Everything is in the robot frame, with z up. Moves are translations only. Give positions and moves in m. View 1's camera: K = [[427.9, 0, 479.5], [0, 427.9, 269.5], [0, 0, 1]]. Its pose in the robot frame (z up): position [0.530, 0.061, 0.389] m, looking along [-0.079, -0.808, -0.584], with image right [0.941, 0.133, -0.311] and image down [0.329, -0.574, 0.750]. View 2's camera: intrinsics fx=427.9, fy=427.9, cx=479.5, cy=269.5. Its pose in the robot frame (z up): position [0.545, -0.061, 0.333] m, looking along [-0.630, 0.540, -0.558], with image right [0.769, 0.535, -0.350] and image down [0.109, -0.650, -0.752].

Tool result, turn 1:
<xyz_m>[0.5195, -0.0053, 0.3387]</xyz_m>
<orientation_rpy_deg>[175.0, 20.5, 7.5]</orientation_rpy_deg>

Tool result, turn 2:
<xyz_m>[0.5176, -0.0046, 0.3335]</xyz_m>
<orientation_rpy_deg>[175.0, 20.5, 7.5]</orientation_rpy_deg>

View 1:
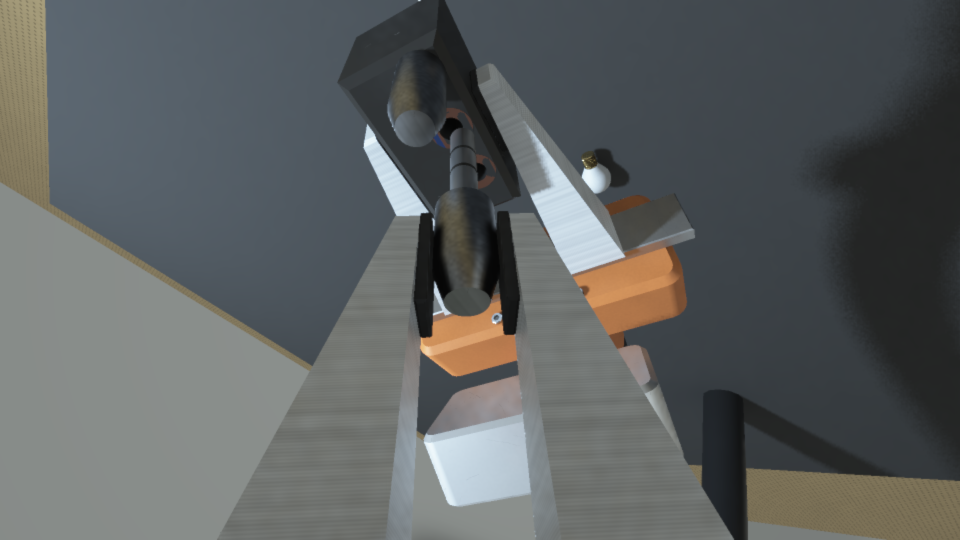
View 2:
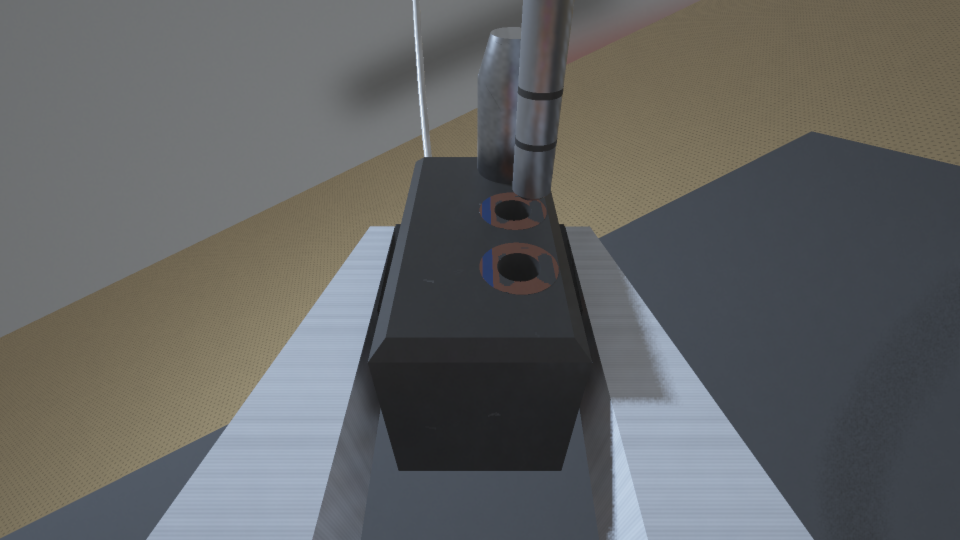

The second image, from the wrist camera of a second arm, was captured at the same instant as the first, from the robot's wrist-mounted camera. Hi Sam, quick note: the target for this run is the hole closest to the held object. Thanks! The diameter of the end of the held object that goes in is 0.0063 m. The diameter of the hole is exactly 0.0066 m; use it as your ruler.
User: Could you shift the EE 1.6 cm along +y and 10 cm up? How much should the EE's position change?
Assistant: [0.0000, 0.0160, 0.1000]
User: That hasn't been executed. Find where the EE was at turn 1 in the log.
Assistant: [0.5195, -0.0053, 0.3387]
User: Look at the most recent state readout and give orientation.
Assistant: [175.0, 20.5, 7.5]
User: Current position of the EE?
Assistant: [0.5176, -0.0046, 0.3335]
